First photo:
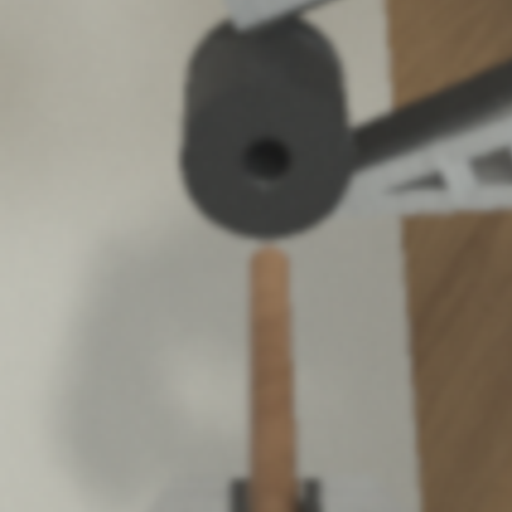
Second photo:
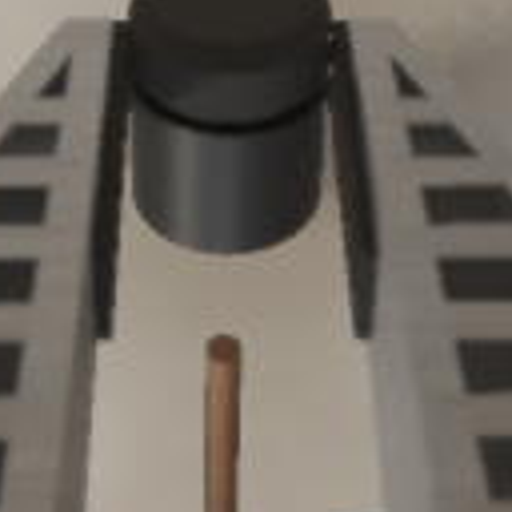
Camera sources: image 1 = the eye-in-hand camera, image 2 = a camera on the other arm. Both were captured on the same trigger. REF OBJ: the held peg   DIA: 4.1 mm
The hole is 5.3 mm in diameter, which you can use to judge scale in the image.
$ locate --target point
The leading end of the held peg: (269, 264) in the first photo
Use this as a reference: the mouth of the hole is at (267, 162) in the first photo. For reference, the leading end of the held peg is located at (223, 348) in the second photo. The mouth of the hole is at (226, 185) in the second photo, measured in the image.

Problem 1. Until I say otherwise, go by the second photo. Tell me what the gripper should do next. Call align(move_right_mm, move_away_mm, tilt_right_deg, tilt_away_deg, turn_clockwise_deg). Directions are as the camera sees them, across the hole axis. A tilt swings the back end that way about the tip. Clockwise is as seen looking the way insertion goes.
align(0.0, 0.0, 0, 0, 0)
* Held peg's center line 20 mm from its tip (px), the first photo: (271, 370)
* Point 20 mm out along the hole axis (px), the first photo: (268, 246)
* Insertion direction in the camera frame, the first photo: [-0.06, -0.46, 0.89]
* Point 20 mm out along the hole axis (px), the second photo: (224, 324)
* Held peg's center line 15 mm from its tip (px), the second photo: (221, 441)
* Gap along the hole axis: 23.7 mm
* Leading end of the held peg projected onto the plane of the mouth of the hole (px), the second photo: (226, 185)
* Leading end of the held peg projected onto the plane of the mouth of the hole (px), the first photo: (267, 162)
